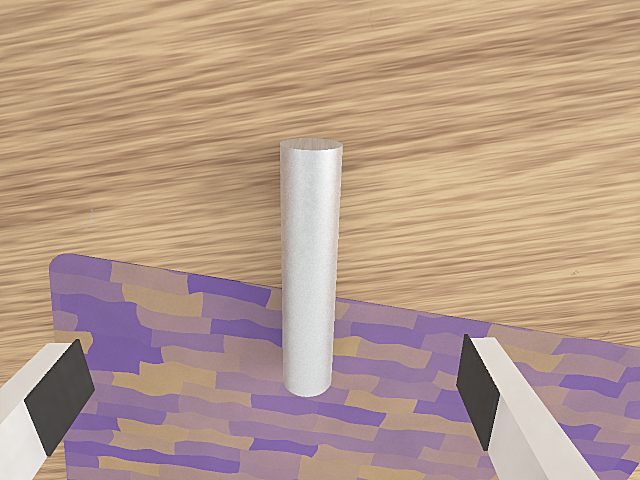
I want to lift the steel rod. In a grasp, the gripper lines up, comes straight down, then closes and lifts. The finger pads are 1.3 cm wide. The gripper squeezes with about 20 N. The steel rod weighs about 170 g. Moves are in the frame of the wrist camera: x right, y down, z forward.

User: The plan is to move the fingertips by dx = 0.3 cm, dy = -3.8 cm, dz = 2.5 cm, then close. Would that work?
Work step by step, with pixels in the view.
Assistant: Open fingertips: [153, 196] and [439, 192]
Their height above the table: 2.2 cm
Way in: clear.
Between the pads: nothing. They close 0.4 cm short of it.
Answer: No.

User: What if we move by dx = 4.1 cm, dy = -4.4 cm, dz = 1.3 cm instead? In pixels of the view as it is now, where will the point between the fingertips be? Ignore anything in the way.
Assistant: [450, 162]

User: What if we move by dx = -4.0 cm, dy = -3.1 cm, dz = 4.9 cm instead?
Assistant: [169, 223]
